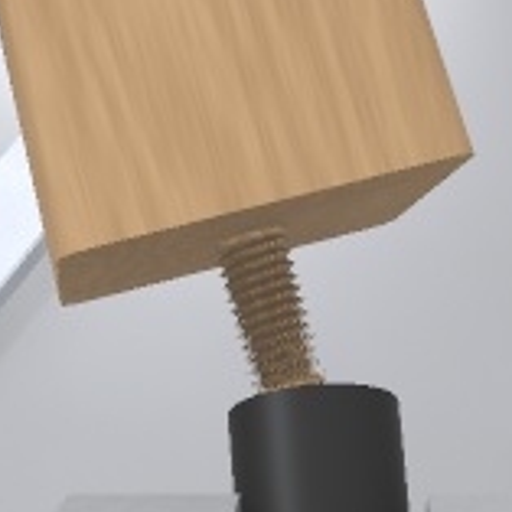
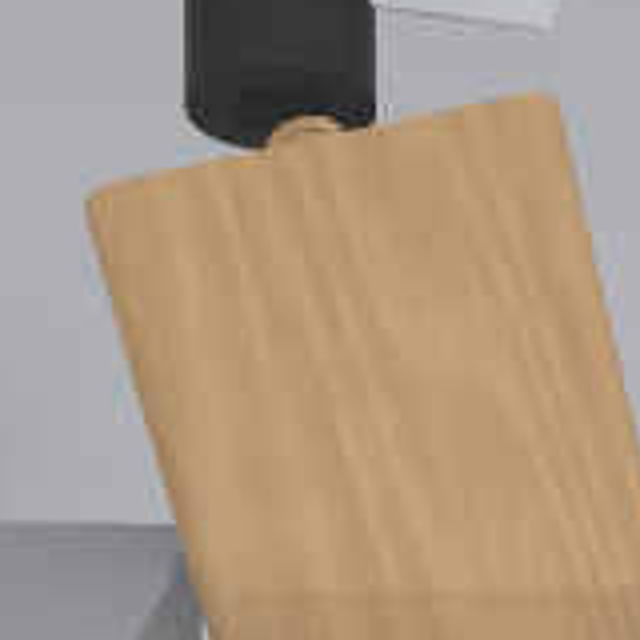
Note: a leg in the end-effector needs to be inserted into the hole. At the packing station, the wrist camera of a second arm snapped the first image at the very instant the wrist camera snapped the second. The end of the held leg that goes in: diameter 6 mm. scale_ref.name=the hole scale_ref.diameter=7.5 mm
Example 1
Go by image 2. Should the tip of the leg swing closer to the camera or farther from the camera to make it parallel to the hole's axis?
Closer
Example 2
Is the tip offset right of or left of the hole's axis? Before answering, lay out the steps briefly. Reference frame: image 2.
Tip at [304, 143], hole at [281, 111]
Gap along the axis ≈ 1.9 mm
Pushed straight in, it lands at [304, 117]
Its miss has a component of 22.7 px right
Scale that way ≈ 14.34 px/mm
Offset = 22.7 / 14.34 = 1.6 mm
Final answer: Right
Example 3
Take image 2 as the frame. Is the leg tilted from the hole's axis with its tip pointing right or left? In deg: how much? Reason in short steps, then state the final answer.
Tip at [304, 143]
30 mm back along its center line: [402, 510]
If it were straight, that would be at [309, 561]
The difference has a component of 89.6 px right
At about 15.2 px/mm, that's 89.6 / 15.2 = 5.9 mm
Its rear end leans asin(5.9 / 30) = 11° that way, so its tip points left
Final answer: 11° left
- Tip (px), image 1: [290, 390]
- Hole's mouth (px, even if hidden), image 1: [313, 410]
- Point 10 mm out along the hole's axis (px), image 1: [302, 286]
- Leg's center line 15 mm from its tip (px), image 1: [238, 199]
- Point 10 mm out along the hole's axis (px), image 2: [282, 248]
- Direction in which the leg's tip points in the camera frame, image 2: [-0.24, -0.89, 0.38]
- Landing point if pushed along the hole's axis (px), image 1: [292, 414]
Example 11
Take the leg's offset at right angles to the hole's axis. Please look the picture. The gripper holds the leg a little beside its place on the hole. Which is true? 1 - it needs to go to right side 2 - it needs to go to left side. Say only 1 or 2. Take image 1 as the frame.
1
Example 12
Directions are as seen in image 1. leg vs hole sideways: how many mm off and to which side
1.6 mm, left
